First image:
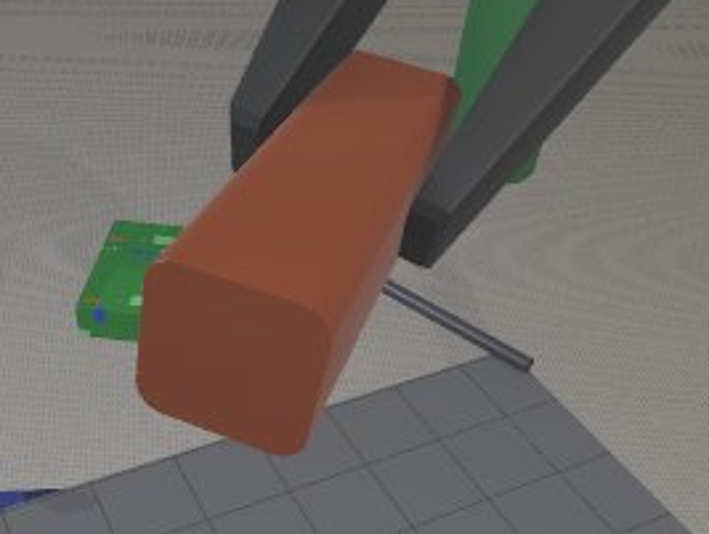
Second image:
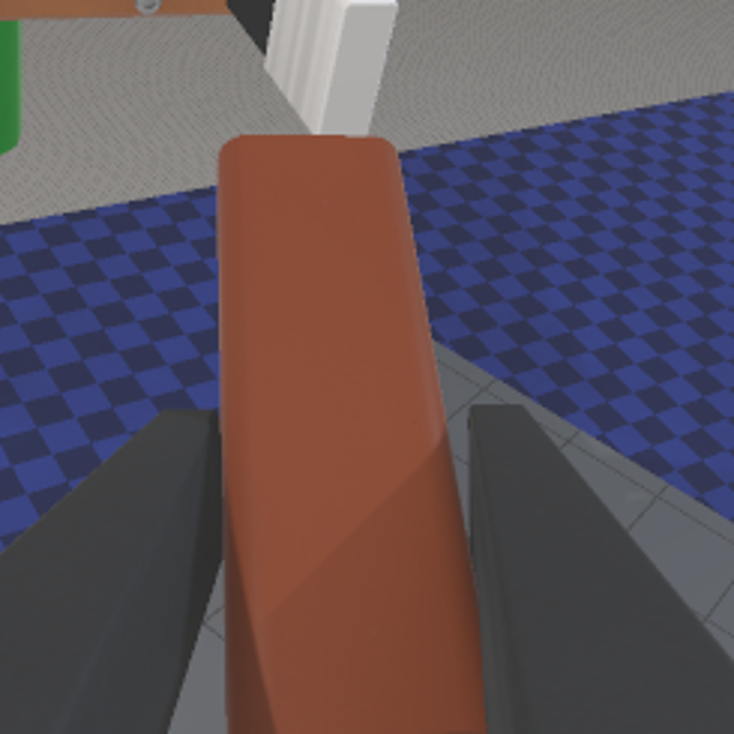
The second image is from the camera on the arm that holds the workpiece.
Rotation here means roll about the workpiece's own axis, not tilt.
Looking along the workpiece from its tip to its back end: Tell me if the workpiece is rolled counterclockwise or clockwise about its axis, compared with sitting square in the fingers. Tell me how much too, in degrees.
Counterclockwise, 7°

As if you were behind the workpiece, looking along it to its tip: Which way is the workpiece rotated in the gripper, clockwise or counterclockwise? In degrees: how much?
Clockwise, 7°
